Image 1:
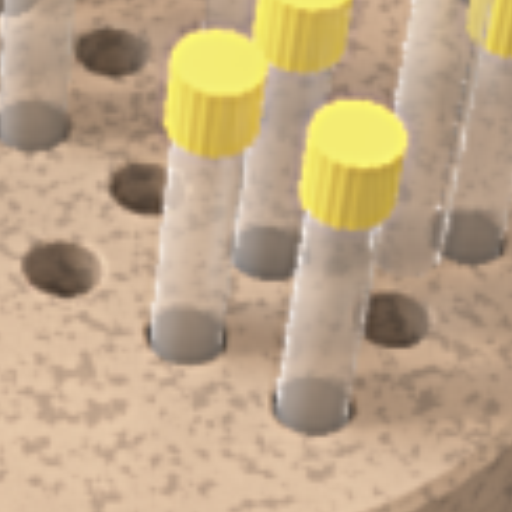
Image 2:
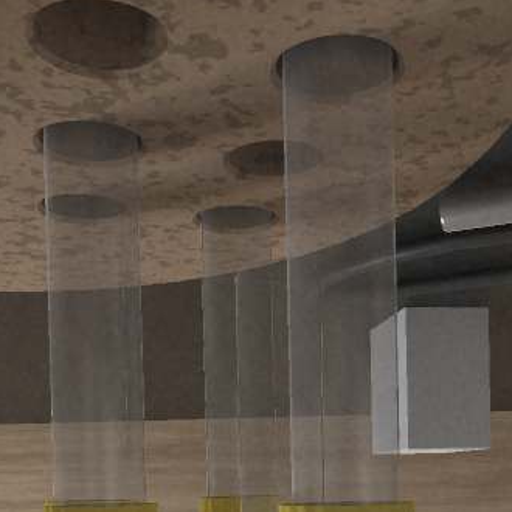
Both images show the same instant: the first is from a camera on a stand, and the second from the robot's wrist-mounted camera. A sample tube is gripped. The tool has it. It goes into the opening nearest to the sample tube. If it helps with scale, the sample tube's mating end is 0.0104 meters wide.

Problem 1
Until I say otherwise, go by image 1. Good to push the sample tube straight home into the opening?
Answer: Yes. It's lined up and straight, so push it straight in.
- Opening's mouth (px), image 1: (392, 317)
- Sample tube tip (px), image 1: (404, 254)
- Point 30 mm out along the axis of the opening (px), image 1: (420, 168)
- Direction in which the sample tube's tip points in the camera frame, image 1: [-0.08, 0.64, 0.76]
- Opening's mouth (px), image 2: (275, 162)
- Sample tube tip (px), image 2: (277, 269)
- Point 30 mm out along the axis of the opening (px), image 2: (280, 409)
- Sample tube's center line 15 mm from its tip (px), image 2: (280, 392)
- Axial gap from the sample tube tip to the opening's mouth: 12.9 mm
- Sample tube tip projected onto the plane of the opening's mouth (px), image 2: (275, 162)
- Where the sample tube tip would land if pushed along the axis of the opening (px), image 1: (392, 316)
